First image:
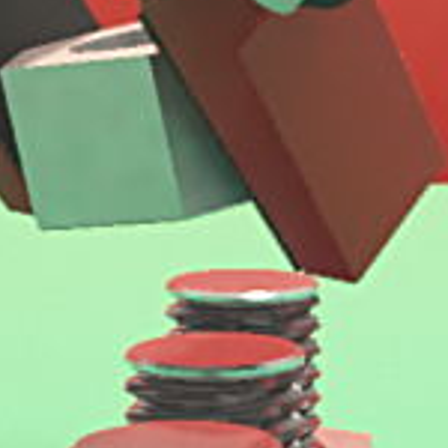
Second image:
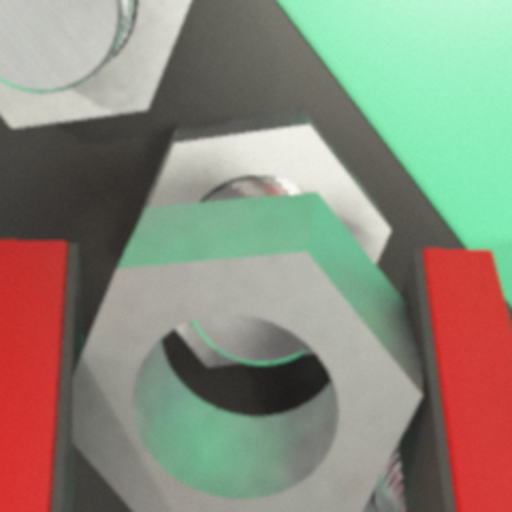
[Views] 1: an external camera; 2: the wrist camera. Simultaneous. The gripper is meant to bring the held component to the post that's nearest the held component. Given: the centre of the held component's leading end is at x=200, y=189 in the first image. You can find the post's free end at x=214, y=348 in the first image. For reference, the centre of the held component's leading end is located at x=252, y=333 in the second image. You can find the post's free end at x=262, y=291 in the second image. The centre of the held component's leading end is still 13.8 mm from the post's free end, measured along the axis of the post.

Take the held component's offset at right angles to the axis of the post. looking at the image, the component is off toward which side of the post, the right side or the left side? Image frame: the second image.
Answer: the left side

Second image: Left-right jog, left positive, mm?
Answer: -1.4 mm

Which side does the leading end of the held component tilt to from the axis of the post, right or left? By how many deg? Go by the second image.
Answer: Right, 8°

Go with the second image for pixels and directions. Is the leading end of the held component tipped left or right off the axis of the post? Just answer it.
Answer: Right

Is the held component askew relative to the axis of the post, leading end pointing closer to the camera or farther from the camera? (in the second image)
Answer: Closer
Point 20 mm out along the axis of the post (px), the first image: x=212, y=118
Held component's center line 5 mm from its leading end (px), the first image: x=187, y=132
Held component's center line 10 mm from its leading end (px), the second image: x=239, y=387
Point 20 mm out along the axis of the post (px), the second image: x=270, y=354
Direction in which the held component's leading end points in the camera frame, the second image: [0.12, -0.34, 0.93]
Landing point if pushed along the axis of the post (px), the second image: x=248, y=291
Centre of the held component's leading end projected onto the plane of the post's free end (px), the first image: x=202, y=346
